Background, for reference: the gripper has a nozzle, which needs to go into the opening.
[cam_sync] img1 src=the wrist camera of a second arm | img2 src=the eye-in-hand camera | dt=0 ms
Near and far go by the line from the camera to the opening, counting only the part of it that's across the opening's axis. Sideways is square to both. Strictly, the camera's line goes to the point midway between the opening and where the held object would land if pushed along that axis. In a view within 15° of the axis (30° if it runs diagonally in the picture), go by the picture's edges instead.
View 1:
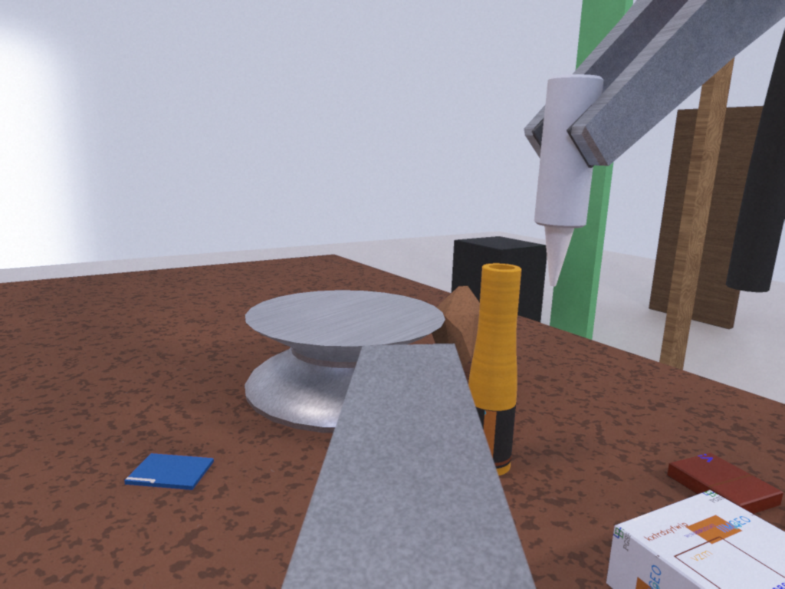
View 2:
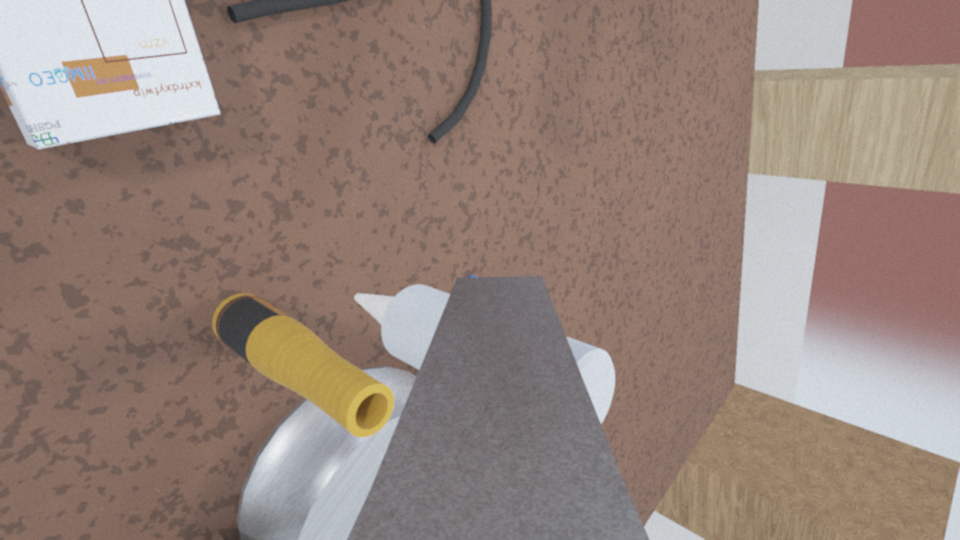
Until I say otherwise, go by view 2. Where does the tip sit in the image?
(358, 297)
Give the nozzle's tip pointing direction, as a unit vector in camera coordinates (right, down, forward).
[-0.72, -0.21, 0.67]
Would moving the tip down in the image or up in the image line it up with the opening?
down
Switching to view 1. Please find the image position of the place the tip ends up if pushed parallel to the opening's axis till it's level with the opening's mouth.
(552, 286)
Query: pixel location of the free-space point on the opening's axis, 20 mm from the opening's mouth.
(505, 222)
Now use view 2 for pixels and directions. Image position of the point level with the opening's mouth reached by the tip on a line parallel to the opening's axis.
(357, 297)
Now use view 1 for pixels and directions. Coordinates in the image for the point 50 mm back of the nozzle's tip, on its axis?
(567, 153)
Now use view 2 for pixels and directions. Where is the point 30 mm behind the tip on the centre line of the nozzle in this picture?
(426, 327)
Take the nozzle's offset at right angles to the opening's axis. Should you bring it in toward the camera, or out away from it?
Out away from it
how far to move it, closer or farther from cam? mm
farther, 28.1 mm
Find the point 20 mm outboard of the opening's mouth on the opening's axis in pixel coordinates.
(412, 439)
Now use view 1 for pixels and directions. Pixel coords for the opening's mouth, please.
(501, 267)
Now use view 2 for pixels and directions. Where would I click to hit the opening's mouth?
(372, 411)
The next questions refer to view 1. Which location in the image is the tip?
(552, 285)
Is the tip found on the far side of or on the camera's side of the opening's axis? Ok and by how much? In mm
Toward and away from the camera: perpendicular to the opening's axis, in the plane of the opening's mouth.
camera's side, 31.7 mm
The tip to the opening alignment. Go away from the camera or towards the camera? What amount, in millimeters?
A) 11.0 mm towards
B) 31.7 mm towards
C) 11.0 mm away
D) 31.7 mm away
D
